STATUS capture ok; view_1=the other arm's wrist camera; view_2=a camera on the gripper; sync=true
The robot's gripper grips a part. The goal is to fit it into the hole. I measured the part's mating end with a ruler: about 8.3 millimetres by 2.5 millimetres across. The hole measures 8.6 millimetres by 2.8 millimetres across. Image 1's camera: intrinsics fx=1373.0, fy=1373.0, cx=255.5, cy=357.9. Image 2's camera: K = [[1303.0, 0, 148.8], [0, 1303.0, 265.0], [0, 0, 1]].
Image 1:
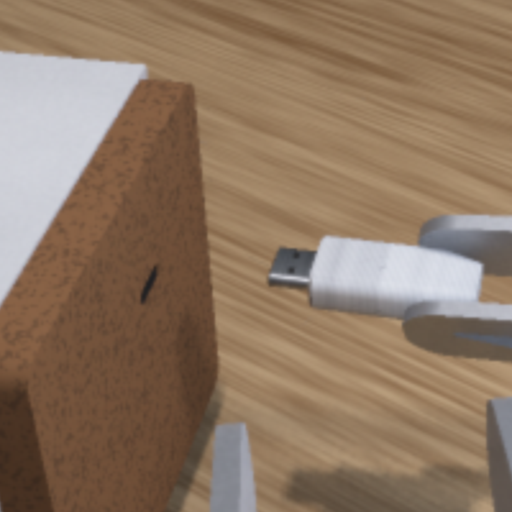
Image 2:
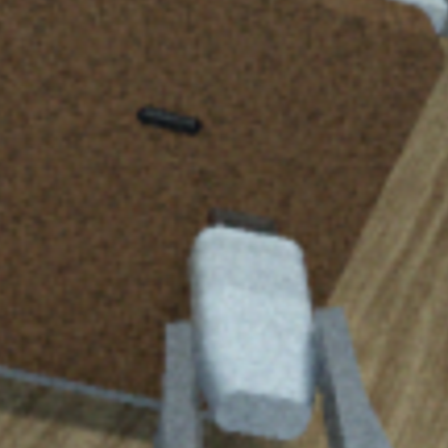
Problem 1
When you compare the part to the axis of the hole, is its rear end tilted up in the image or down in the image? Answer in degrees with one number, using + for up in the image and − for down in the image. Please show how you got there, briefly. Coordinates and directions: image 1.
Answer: Leading end at [273, 266]
30 mm back along its center line: [462, 289]
If it were straight, that would be at [462, 289]
The difference has a component of 0.3 px down in the image
At about 6.5 px/mm, that's 0.3 / 6.5 = 0.0 mm
Its rear end leans asin(0.0 / 30) = 0° that way
Answer: 0

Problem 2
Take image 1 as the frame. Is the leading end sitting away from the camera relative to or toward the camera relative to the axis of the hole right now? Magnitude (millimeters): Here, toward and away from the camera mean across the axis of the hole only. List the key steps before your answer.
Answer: Image 1: leading end at [273, 266], hole at [149, 284]
Image 2: leading end at [241, 220], hole at [169, 121]
Let g be the gap along the axis, d the offset away from image 1's camera, and s the offset downward in image 1
s ≈ -5.2 mm
In image 1 it looks 19.2 mm out along the axis: 0.95 g + 0.3 d = 19.2
In image 2 it looks 11.8 mm out along the axis: 0.52 g + 0.74 d + 0.44 s = 11.8
Solving: g = 18.2 mm, d = 6.2 mm
Answer: 6.2 mm away

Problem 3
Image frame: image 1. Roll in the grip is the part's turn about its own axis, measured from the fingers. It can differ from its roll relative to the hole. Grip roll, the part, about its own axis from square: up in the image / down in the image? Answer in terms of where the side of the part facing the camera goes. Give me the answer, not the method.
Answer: up

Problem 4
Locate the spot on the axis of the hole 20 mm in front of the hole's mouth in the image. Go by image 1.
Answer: [272, 299]

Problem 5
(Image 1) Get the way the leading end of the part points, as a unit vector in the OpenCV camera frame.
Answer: [-0.97, -0.13, 0.22]

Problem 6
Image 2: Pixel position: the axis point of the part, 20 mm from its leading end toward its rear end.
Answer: [253, 331]

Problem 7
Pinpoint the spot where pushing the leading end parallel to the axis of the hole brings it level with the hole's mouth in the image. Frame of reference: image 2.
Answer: [231, 137]

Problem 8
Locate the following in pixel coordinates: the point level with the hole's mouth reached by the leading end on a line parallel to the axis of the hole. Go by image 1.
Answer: [165, 253]
